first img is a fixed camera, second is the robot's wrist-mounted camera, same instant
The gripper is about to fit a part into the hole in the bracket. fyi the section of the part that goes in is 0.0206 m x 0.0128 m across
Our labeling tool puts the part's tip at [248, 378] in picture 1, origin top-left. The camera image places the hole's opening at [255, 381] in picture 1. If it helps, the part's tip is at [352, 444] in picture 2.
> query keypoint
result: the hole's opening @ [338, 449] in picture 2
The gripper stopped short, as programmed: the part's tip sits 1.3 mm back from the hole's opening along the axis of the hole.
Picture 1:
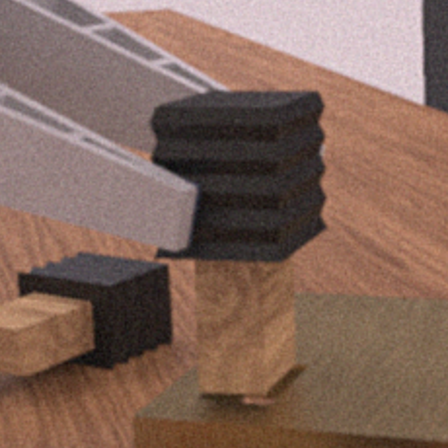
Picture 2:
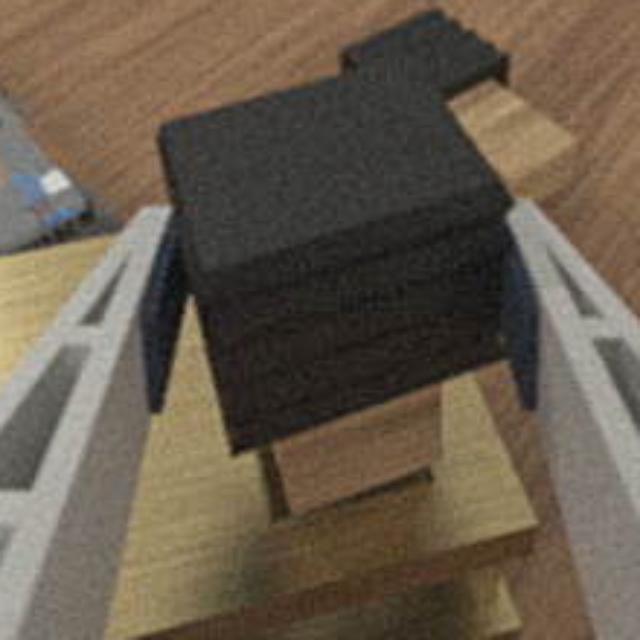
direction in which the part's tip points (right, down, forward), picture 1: [0.01, 0.99, 0.14]
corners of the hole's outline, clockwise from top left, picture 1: [201, 398], [243, 361], [305, 366], [268, 403]
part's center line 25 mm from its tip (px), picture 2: [339, 324]
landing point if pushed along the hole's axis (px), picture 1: [248, 384]
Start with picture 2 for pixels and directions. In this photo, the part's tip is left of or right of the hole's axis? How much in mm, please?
1.9 mm right
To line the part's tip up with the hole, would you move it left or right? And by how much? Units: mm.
1.9 mm left
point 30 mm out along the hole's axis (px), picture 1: [248, 229]
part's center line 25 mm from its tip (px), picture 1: [245, 249]
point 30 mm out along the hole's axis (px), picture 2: [333, 300]
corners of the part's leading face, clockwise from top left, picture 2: [271, 427], [402, 381], [438, 461], [297, 515]
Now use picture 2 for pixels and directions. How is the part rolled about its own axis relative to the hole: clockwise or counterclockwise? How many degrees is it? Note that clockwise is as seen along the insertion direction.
4° counterclockwise
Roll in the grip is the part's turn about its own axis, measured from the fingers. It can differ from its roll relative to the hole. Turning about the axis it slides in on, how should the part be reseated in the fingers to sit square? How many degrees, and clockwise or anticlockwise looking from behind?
18 degrees clockwise
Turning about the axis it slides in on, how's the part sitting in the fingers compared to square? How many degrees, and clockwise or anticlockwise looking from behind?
18 degrees anticlockwise
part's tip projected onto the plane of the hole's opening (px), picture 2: [352, 450]
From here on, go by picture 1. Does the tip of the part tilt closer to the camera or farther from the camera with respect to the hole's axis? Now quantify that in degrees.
3° closer
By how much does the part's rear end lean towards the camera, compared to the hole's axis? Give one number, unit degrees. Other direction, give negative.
-3
